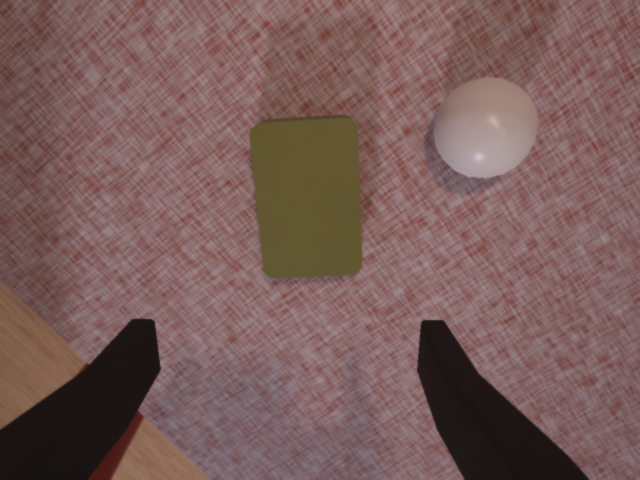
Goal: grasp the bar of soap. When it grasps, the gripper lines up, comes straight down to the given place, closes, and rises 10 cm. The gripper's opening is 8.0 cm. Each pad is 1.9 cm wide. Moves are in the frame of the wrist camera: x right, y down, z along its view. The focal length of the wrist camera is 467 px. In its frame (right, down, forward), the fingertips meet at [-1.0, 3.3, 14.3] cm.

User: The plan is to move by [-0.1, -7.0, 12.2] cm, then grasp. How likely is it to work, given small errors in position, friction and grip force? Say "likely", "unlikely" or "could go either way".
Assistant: could go either way

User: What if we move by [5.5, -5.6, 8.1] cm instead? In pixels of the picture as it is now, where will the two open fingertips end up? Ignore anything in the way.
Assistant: [330, 192] and [496, 192]
